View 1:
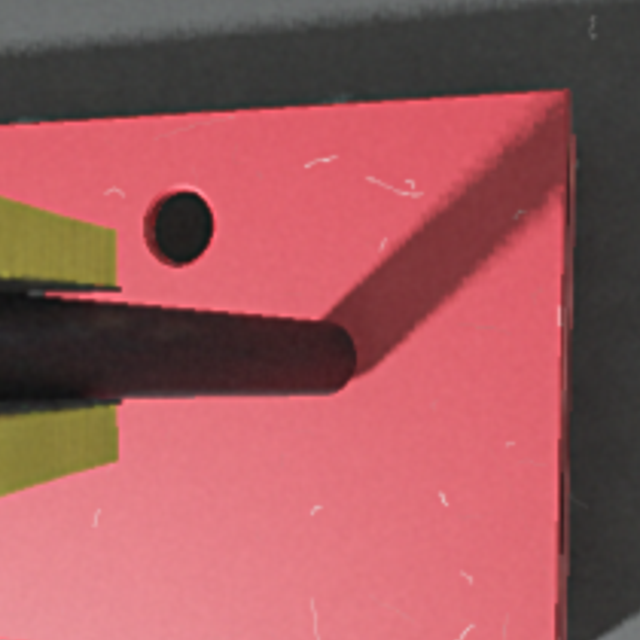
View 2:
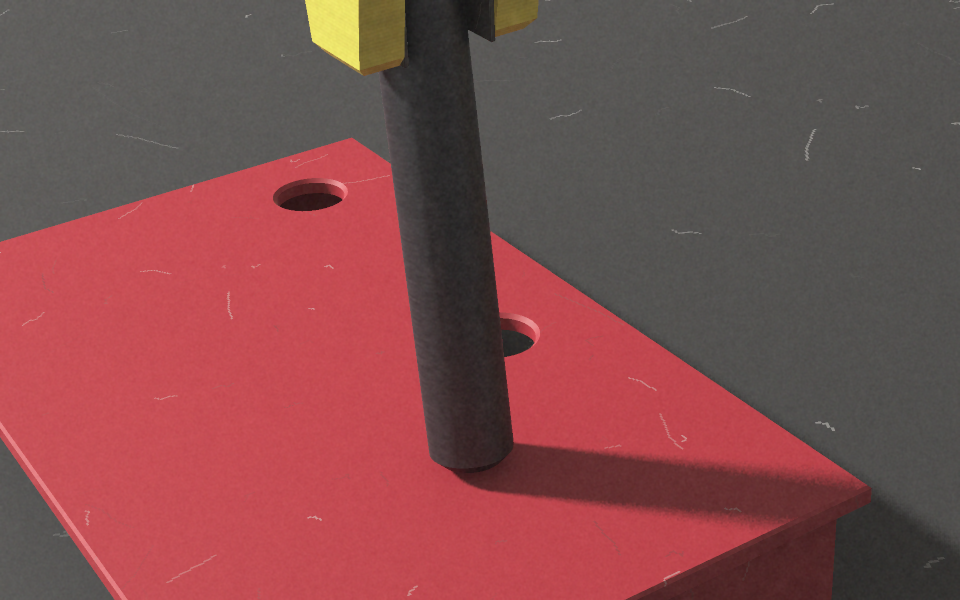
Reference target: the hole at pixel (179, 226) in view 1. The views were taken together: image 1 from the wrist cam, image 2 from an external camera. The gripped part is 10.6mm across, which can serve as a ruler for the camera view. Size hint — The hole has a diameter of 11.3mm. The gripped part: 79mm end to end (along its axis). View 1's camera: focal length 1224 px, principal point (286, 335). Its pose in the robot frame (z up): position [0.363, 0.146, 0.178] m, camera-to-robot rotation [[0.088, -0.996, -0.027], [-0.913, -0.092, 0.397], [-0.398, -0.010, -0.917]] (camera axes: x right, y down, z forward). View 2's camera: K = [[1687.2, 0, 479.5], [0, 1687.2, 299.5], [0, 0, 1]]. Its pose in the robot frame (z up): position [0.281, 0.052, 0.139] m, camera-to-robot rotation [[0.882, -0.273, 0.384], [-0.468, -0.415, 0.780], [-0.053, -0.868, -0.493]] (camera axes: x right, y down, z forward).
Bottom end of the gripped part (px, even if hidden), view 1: (328, 358)
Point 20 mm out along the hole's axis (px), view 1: (107, 212)
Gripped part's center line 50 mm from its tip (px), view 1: (96, 349)
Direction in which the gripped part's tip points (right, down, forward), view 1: [0.52, 0.03, 0.85]
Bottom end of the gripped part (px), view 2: (472, 458)
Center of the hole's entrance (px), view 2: (495, 334)
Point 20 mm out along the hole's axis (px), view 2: (488, 207)
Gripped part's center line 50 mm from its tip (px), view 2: (425, 69)
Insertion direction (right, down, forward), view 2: [0.05, 0.87, 0.49]
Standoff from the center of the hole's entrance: 0.7 mm
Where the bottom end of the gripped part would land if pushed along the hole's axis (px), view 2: (473, 462)
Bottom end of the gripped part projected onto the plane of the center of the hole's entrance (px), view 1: (329, 358)
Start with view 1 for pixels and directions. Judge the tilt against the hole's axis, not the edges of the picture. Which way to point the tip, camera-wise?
Away from the camera.
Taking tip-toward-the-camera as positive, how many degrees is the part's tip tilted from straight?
8 degrees
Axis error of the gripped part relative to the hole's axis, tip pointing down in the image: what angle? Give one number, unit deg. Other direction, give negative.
1
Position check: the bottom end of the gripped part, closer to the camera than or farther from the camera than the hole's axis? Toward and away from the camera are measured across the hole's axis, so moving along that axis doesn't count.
Closer
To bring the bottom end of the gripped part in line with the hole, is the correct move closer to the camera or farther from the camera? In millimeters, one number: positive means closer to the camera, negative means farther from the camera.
-26.2
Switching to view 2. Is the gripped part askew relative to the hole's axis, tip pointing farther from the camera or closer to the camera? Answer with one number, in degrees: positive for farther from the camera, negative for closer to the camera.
-7
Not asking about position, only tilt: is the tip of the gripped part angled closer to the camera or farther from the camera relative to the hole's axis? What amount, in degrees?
Closer, 7°
